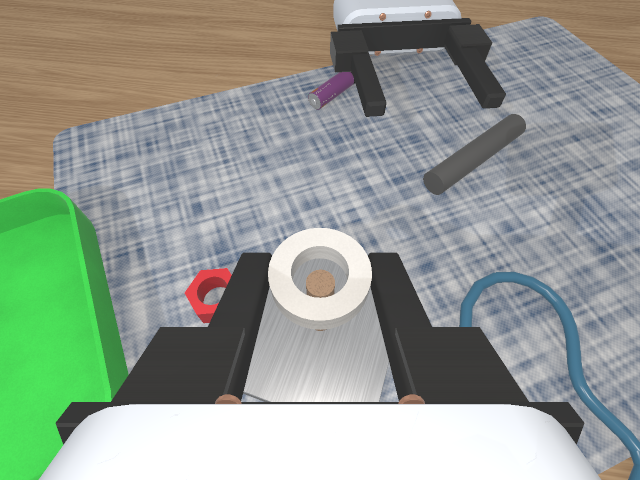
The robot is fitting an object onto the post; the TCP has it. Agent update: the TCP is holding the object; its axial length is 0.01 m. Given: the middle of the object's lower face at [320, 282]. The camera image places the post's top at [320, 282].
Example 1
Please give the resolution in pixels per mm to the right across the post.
2.4

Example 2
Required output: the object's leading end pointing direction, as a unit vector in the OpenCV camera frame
[0.00, 0.53, 0.85]

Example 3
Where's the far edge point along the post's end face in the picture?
[320, 269]

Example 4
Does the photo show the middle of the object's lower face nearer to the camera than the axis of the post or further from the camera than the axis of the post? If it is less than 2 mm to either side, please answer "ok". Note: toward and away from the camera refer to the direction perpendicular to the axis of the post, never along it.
nearer

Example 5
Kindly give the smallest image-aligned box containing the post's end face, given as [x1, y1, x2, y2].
[305, 269, 335, 296]

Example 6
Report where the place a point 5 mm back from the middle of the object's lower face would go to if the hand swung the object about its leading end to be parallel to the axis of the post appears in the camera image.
[320, 276]

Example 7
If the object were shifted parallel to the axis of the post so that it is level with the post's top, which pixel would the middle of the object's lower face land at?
[320, 290]

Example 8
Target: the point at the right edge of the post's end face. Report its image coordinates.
[335, 282]

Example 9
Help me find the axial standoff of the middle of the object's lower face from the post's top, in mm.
8.2 mm

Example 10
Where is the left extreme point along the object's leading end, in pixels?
[271, 282]
